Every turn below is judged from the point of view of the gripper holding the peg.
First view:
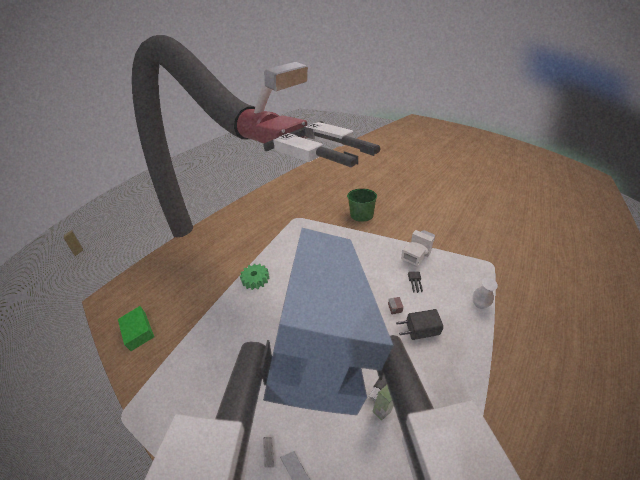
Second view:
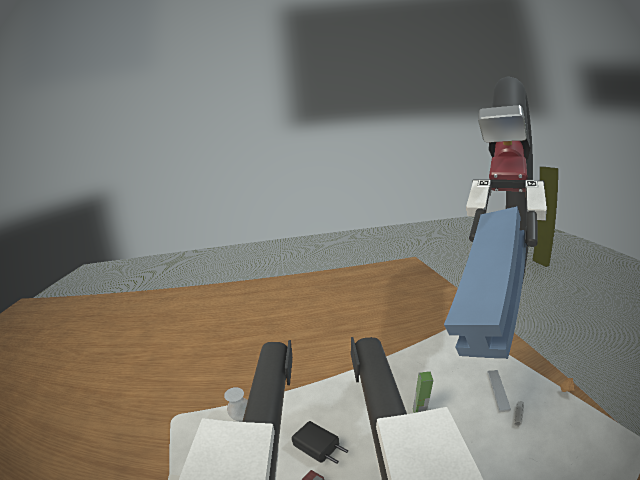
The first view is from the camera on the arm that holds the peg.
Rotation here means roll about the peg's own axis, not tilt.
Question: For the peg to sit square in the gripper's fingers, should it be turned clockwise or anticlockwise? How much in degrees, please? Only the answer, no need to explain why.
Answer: anticlockwise, 17°
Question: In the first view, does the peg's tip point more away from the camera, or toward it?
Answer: away
